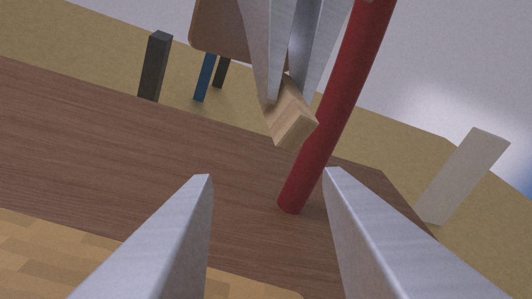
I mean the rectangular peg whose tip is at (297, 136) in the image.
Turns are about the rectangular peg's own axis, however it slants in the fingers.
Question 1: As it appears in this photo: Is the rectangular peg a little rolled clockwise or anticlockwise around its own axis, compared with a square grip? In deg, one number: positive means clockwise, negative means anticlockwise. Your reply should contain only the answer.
+11
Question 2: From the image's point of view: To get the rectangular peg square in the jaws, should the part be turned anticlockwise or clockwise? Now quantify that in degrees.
Anticlockwise, 11°
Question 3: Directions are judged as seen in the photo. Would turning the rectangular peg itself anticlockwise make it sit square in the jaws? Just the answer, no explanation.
Yes
